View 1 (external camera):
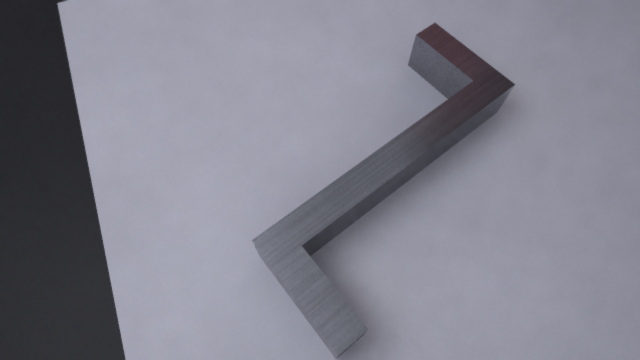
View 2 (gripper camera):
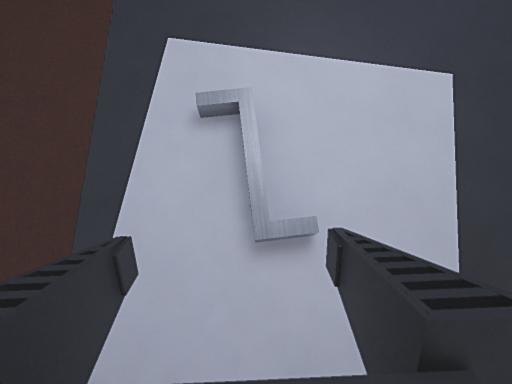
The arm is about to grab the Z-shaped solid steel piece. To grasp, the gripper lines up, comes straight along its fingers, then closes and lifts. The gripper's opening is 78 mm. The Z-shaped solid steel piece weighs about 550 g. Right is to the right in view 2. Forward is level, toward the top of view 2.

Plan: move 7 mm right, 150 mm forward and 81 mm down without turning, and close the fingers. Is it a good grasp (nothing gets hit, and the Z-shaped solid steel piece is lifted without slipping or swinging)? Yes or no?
No

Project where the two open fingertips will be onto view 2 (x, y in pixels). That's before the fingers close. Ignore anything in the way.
(203, 71) and (299, 68)

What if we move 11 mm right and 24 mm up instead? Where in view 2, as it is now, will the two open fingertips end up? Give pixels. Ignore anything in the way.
(140, 251) and (376, 241)

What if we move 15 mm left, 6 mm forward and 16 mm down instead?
(118, 243) and (285, 237)

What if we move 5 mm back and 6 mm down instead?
(139, 267) and (323, 260)
